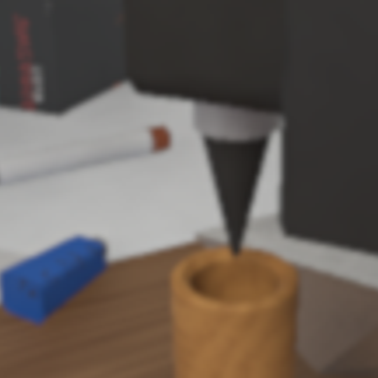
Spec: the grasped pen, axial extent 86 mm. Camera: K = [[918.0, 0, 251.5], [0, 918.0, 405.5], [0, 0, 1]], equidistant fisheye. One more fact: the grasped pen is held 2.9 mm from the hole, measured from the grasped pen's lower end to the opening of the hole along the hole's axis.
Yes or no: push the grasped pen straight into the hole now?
Yes. It's lined up and straight, so push it straight in.
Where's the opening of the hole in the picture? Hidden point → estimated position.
(235, 274)
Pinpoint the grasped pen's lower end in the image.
(235, 254)
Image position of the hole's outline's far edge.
(235, 253)
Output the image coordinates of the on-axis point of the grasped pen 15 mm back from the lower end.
(236, 143)
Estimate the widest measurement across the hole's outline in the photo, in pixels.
91 px
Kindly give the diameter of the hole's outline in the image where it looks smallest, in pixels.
45 px
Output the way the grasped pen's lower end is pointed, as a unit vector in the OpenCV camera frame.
[-0.01, 0.79, 0.61]
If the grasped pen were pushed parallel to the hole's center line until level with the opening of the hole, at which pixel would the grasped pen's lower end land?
(235, 274)
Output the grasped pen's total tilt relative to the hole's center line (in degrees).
0 deg
